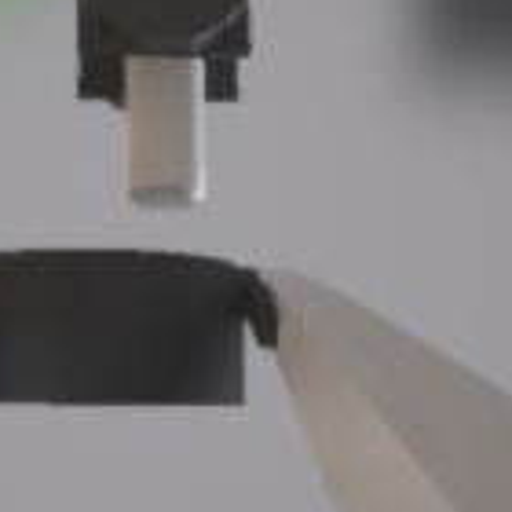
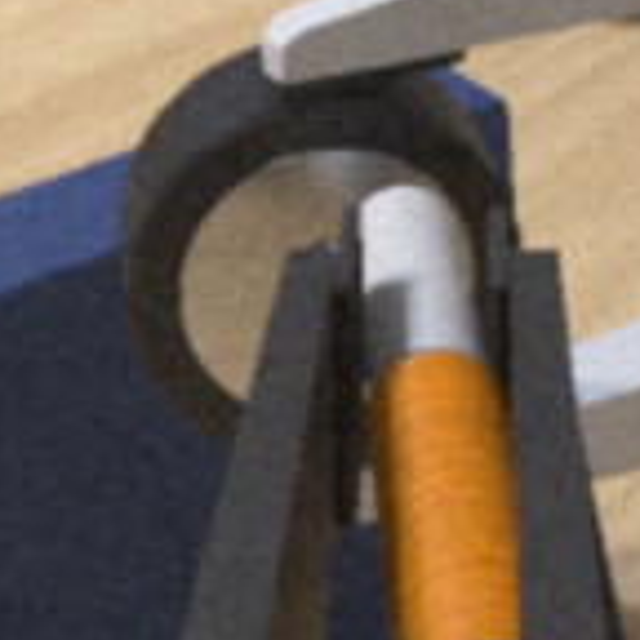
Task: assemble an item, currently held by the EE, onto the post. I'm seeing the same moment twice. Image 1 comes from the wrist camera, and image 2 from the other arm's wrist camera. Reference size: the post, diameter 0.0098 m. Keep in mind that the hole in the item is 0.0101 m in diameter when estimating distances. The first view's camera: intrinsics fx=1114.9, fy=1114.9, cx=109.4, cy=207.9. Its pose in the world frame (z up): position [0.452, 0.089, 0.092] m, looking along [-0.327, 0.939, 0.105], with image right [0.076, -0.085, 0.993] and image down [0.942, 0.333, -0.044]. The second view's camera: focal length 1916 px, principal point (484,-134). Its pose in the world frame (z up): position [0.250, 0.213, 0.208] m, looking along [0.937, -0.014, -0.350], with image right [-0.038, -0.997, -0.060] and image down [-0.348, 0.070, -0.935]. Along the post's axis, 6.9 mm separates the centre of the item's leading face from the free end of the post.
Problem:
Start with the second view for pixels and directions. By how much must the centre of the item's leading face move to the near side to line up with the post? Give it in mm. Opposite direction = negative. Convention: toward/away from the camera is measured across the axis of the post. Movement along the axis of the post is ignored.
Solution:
8.5
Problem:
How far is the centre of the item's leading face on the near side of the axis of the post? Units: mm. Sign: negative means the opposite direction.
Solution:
-8.5
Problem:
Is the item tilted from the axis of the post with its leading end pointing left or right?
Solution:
right
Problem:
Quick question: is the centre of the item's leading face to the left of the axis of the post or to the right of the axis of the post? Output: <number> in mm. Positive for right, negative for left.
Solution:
-7.5
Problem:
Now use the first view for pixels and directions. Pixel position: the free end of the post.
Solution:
(165,203)
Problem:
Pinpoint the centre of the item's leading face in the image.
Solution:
(91,266)
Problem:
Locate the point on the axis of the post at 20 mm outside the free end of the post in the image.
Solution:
(166,362)
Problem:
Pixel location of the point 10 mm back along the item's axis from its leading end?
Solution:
(90,343)
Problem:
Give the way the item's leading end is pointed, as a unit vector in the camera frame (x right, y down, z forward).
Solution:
[0.01, -0.99, 0.16]
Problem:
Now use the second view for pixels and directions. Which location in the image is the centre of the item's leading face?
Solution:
(329,287)
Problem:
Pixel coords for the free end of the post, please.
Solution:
(401,229)
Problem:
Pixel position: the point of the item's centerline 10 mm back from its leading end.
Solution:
(317,241)
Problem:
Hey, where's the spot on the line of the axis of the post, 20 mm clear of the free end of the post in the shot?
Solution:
(385,142)
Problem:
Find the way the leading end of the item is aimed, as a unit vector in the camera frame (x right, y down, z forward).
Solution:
[0.21, 0.27, -0.94]
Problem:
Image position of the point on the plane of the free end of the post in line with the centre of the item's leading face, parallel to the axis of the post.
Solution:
(333,322)
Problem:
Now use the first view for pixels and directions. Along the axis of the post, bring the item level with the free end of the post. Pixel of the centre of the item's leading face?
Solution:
(92,215)
